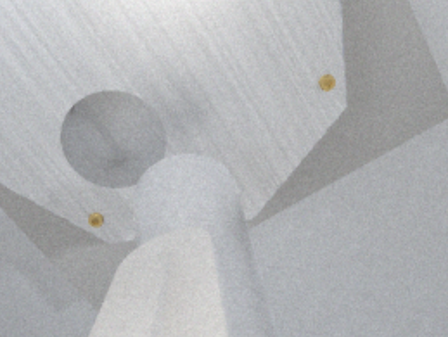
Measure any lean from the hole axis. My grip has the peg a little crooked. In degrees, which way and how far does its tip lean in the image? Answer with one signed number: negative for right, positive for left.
5.7°

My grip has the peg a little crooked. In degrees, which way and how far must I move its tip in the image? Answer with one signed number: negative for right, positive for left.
-5.7°

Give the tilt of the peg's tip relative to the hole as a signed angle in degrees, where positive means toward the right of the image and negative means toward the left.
-5.7°

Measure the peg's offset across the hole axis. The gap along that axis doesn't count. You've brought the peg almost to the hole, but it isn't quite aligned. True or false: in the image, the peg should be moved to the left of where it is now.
True

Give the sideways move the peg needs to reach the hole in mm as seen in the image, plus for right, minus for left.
-19.5 mm

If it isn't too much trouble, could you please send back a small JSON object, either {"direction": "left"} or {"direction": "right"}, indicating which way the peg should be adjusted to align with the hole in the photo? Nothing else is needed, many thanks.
{"direction": "left"}

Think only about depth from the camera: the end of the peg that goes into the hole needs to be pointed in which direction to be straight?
Away from the camera

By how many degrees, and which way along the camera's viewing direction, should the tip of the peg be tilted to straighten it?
8.3° away from the camera
